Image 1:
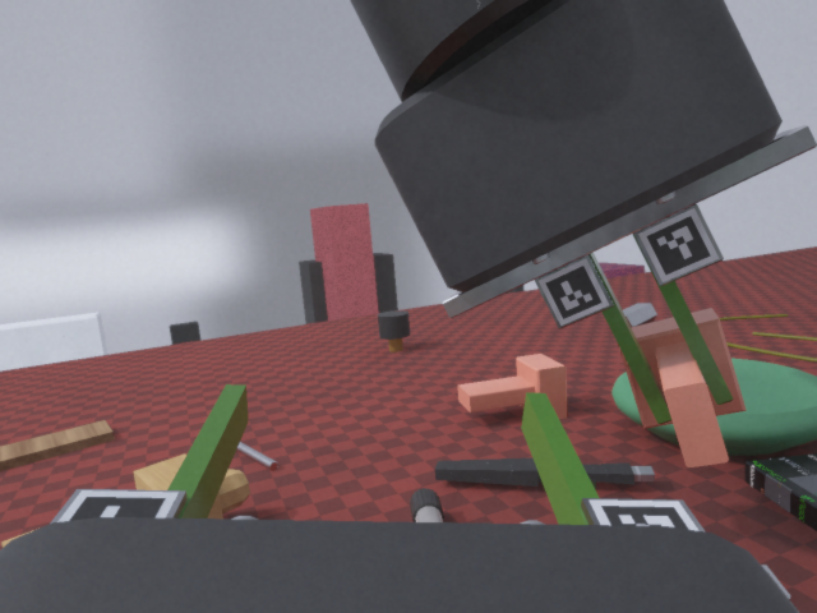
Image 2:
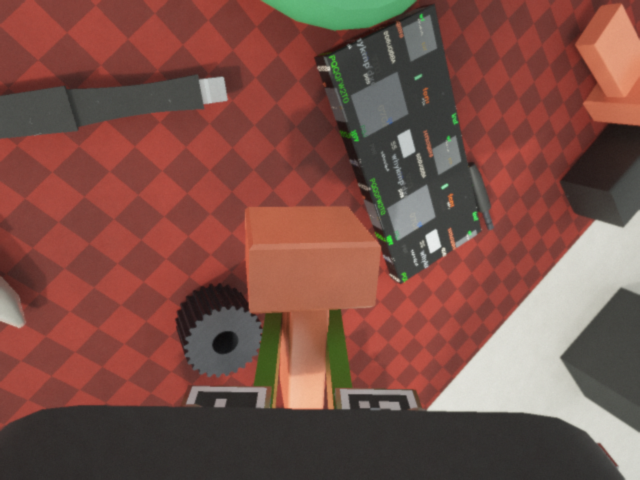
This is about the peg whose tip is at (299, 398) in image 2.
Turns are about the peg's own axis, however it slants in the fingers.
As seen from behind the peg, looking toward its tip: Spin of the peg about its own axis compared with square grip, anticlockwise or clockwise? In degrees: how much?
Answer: 9° anticlockwise
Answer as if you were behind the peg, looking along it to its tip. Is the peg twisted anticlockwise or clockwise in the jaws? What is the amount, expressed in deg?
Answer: 9° anticlockwise
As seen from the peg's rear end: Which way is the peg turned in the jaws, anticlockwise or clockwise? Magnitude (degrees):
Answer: 9° anticlockwise
